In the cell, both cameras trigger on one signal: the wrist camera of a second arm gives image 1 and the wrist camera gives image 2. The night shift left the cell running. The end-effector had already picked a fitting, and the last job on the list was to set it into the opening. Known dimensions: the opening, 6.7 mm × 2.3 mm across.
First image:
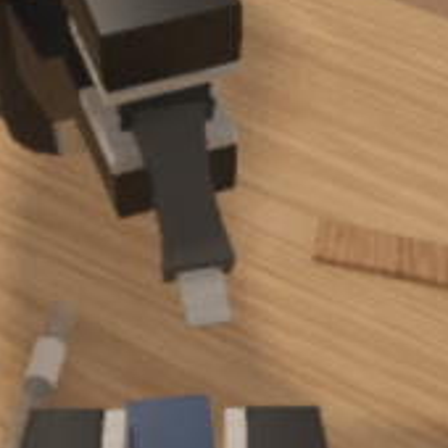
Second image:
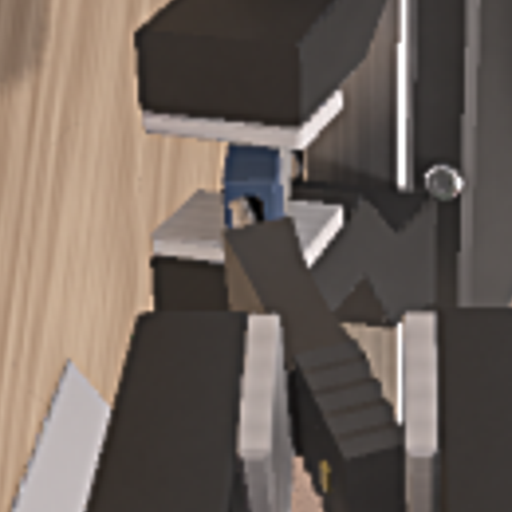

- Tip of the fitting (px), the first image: (209, 324)
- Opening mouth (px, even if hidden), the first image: (167, 406)
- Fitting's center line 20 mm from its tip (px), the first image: (179, 175)
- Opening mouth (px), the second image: (252, 225)
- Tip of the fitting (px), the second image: (240, 223)
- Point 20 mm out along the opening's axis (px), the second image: (238, 331)
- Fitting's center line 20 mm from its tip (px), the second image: (301, 348)
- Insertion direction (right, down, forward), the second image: [-0.05, -0.56, 0.83]
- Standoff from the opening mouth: 11.1 mm
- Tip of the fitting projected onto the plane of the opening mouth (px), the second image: (248, 169)
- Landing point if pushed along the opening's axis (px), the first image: (219, 401)

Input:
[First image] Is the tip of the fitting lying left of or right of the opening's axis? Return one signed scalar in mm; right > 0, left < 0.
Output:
6.4

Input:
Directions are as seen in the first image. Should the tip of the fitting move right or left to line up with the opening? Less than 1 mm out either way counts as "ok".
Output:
Left

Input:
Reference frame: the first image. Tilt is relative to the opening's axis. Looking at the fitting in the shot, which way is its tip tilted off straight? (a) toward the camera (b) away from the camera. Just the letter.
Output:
b

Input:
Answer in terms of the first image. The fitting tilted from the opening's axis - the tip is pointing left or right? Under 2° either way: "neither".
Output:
Right

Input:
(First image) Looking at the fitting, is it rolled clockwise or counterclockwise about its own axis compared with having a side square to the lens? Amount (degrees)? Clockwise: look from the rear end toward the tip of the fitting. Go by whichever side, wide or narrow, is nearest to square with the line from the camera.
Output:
7° counterclockwise

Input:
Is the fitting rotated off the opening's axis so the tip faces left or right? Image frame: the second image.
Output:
Left

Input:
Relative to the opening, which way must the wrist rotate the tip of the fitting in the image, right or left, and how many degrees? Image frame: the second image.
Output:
Right, 19 degrees
